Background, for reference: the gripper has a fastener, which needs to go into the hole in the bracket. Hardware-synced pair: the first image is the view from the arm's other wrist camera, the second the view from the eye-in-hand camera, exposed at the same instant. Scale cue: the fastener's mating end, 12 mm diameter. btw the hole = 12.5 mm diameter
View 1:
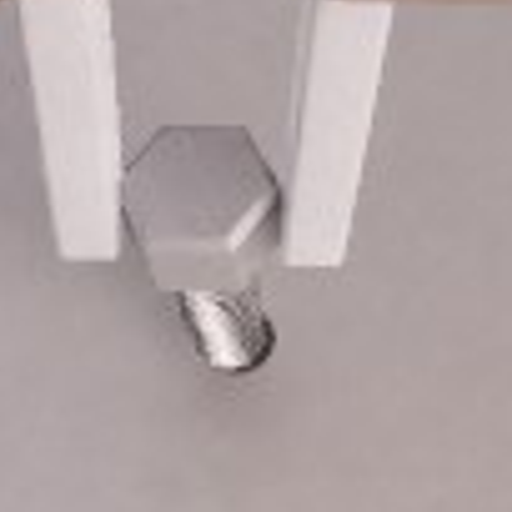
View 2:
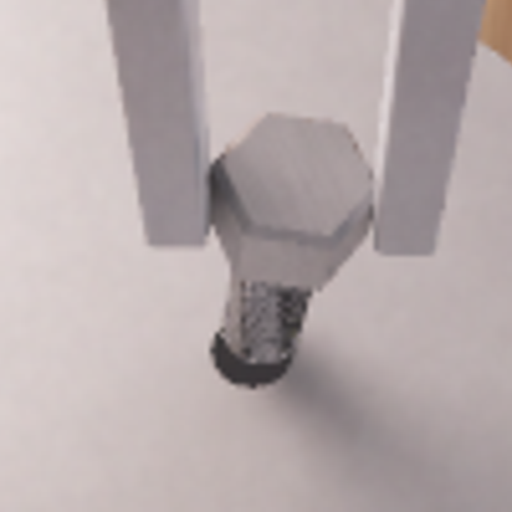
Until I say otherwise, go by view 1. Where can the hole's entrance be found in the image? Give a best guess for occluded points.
x=235, y=337

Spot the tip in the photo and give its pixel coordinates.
x=227, y=336

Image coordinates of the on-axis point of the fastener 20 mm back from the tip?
x=213, y=269

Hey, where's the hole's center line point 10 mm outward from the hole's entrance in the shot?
x=237, y=306

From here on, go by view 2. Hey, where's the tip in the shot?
x=260, y=330

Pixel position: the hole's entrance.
x=252, y=350

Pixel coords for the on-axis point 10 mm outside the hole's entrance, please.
x=251, y=319

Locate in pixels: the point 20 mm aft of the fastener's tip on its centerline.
x=276, y=262

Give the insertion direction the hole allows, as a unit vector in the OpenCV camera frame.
[0.01, 0.44, 0.90]

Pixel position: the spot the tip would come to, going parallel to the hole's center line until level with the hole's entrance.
x=260, y=341

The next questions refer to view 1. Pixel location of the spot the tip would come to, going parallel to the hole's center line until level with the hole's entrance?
x=227, y=346

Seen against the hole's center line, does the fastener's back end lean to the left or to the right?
Left

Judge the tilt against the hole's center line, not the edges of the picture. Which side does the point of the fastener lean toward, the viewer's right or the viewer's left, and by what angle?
The viewer's right, 7°

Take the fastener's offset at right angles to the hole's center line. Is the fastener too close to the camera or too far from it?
Too close

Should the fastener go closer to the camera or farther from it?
Farther

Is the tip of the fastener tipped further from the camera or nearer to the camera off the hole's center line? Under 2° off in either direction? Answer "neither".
neither
